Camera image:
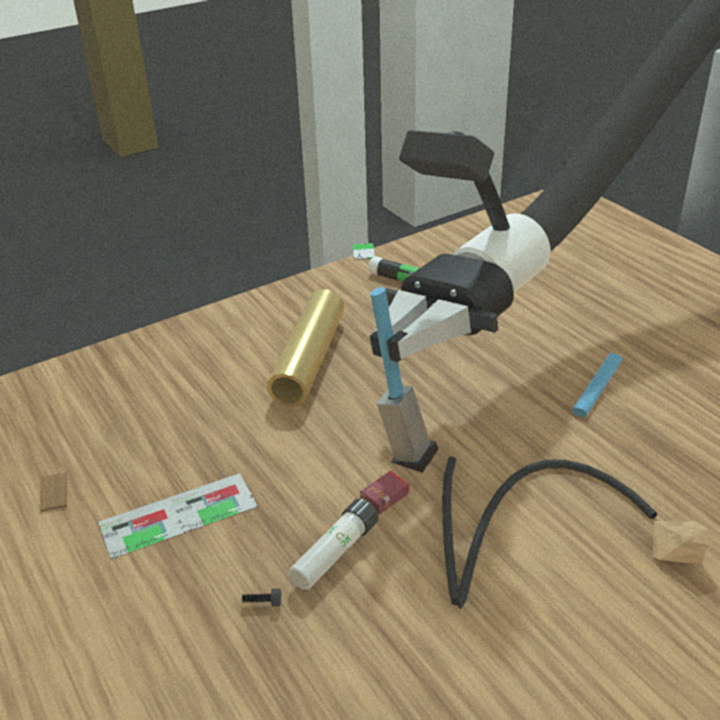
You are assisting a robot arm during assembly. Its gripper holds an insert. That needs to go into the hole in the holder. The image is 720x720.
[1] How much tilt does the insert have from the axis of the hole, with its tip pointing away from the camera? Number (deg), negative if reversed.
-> 4

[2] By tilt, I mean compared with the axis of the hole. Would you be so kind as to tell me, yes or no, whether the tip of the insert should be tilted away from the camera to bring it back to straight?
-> No

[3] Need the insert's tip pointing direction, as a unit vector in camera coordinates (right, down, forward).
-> [0.17, 0.84, 0.51]

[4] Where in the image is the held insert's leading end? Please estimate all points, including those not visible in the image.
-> (396,393)

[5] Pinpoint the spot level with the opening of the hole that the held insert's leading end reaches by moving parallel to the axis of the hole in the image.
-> (397,395)

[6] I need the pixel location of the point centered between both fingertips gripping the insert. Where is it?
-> (383,349)

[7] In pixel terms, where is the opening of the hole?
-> (394,394)

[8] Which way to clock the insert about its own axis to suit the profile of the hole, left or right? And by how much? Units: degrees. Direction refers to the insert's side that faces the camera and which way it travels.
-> Hard to tell from this view: probably between 6° left and 22° right. A closer look or another angle would help.

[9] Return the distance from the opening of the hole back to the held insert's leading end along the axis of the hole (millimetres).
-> 2.2

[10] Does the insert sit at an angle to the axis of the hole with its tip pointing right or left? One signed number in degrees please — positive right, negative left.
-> -6

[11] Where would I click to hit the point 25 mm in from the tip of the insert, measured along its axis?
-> (391,365)

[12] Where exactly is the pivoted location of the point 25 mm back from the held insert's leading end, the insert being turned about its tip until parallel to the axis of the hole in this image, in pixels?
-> (387,365)

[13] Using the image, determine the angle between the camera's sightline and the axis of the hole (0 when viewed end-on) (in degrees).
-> 60
